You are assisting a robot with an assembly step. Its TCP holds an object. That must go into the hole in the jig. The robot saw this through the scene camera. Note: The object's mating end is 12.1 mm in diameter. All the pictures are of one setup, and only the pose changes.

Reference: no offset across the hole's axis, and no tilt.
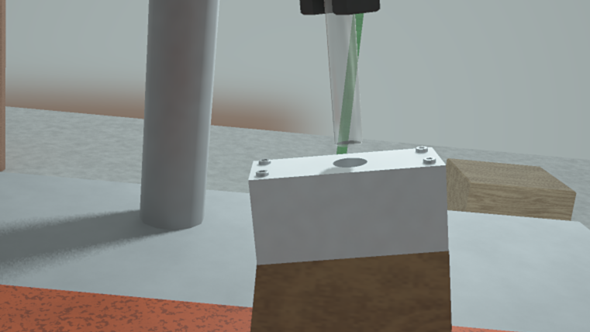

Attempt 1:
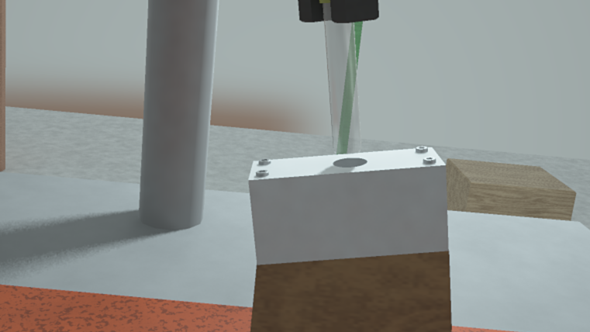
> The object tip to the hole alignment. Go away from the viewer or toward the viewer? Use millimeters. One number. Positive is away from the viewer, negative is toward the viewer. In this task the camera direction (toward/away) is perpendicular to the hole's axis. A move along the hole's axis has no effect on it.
1
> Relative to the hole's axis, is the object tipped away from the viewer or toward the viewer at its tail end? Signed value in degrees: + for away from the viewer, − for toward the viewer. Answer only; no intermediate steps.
-0.1
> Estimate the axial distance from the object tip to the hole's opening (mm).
5

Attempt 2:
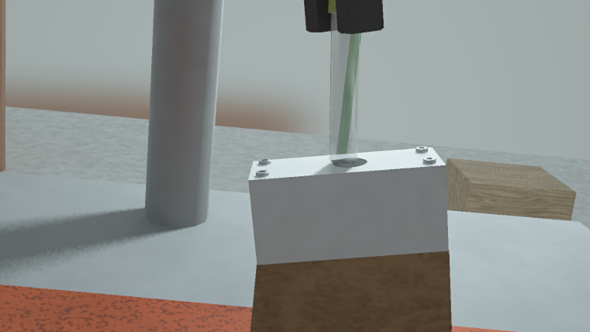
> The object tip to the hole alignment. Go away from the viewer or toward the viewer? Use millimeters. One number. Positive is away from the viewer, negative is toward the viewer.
1
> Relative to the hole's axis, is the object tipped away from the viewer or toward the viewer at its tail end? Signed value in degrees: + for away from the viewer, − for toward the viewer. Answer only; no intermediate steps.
6.4
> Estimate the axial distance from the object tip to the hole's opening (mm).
1

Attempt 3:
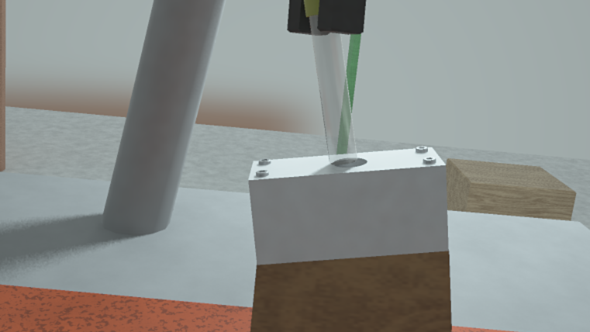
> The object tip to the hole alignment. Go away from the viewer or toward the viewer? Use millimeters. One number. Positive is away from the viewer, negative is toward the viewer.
2
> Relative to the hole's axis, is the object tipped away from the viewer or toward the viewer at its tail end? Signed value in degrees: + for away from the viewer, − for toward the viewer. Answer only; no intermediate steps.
5.9
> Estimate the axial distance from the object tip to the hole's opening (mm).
1

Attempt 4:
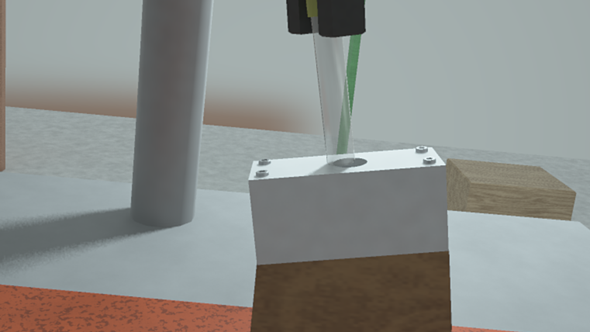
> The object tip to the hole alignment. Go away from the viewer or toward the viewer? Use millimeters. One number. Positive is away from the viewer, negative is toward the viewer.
1
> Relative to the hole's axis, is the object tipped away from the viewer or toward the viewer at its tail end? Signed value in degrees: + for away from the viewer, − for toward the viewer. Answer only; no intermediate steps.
0.9
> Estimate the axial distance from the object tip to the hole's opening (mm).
0

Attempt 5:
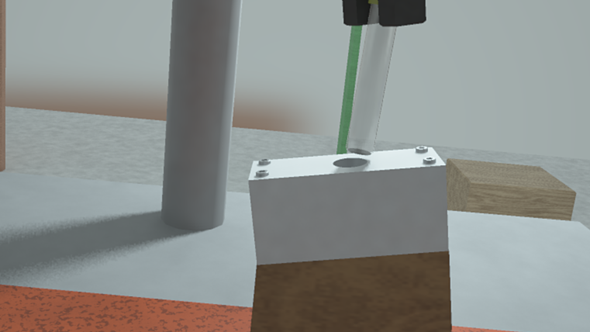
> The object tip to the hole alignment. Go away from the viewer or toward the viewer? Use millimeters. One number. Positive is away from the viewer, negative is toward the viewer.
-3
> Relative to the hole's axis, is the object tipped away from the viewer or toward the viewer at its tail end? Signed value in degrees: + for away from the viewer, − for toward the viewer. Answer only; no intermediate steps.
2.0
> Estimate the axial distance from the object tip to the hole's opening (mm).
4

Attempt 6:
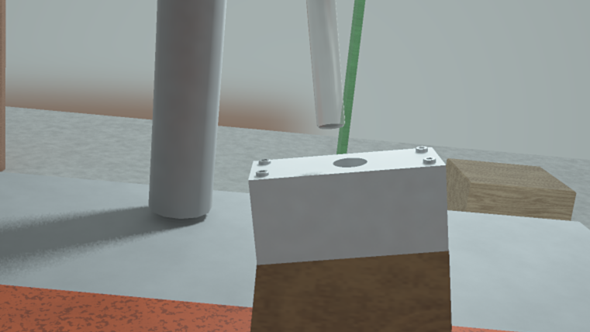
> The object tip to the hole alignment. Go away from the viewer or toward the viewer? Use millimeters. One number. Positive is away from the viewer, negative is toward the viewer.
-2
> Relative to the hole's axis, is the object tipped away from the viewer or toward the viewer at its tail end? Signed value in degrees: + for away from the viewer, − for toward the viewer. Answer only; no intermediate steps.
0.9
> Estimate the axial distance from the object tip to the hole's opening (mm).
16

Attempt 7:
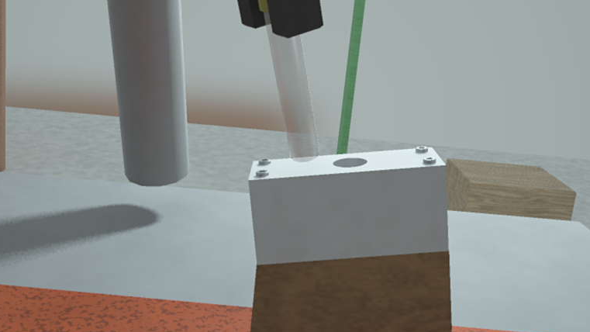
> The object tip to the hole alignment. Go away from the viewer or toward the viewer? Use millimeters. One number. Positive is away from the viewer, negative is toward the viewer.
11
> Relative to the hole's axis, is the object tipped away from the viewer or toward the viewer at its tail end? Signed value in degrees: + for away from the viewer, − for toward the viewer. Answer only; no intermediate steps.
-10.9
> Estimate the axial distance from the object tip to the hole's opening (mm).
7
